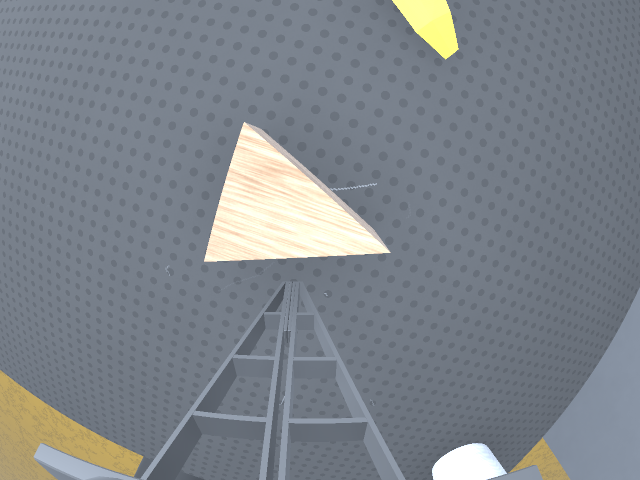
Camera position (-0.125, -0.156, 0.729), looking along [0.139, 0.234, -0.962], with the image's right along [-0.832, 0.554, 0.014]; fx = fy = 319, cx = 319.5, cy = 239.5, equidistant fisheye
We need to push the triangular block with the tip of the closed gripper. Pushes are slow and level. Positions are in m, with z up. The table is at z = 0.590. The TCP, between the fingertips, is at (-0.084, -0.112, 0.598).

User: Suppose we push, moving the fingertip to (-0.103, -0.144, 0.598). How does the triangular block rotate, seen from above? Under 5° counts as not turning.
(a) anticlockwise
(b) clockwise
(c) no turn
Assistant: c
